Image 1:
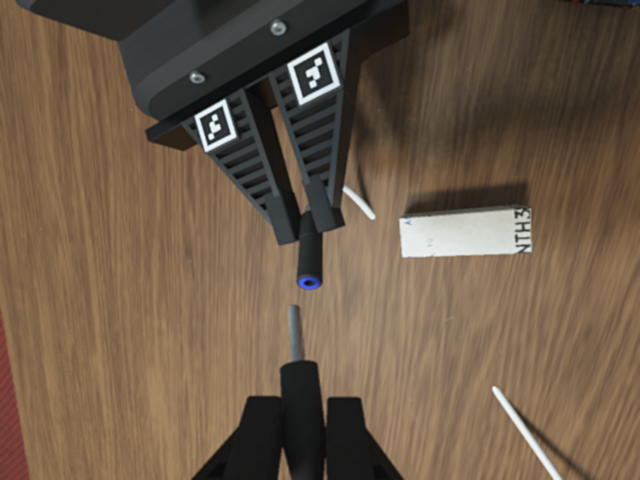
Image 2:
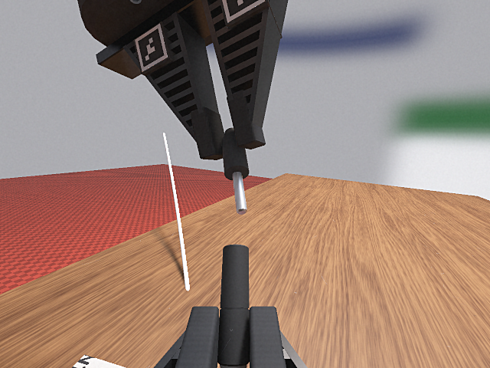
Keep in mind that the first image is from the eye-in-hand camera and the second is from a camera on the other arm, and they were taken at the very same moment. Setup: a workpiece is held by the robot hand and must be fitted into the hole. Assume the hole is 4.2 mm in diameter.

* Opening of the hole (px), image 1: (309, 283)
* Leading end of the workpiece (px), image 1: (294, 306)
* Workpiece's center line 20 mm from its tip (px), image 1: (299, 375)
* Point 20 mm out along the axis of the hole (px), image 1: (307, 340)
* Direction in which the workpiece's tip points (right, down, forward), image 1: [-0.13, -0.74, 0.66]
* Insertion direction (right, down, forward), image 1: [0.01, -0.74, 0.67]
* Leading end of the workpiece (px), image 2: (242, 212)
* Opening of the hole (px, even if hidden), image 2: (235, 247)
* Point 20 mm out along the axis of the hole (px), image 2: (236, 197)
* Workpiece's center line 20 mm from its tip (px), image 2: (236, 169)
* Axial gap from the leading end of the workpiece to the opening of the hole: 11.2 mm
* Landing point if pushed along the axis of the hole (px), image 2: (241, 243)
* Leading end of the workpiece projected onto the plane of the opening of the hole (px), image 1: (296, 276)
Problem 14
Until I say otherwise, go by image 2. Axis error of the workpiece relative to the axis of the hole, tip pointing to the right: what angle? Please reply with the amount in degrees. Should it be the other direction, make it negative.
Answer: 7
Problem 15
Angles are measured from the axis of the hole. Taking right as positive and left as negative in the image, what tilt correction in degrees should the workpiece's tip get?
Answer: -7°
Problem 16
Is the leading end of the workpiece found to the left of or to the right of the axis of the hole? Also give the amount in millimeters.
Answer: 2.0 mm right
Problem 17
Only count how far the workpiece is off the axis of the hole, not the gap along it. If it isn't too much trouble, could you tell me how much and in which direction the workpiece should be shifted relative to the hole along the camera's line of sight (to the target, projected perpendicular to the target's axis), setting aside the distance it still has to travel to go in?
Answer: 5.4 mm away from the camera
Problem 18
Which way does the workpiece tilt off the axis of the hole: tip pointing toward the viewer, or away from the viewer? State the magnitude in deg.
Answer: 4° toward
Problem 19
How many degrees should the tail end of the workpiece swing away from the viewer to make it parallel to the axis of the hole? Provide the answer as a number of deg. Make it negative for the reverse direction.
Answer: -4
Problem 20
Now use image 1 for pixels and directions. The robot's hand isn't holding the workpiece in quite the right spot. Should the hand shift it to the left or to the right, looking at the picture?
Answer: It should shift it to the right.
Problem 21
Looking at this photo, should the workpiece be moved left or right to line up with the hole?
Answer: It should be moved right.
